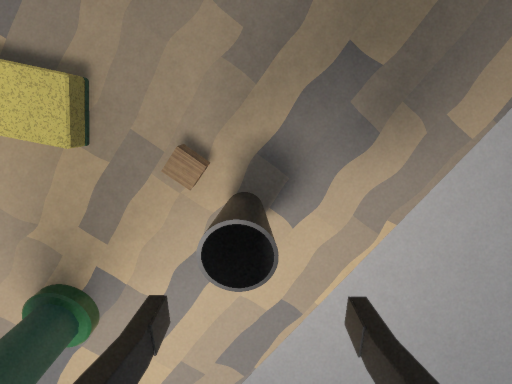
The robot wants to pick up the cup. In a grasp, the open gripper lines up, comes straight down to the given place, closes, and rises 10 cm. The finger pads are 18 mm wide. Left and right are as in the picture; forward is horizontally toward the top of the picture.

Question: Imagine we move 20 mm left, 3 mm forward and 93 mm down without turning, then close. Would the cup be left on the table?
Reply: No.

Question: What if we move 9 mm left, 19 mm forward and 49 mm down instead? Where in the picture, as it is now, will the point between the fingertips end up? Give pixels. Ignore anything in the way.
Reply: (244, 235)

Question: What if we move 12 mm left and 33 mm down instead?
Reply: (238, 272)

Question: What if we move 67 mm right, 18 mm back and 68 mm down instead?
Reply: (337, 265)

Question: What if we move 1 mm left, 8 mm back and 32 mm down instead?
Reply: (255, 284)
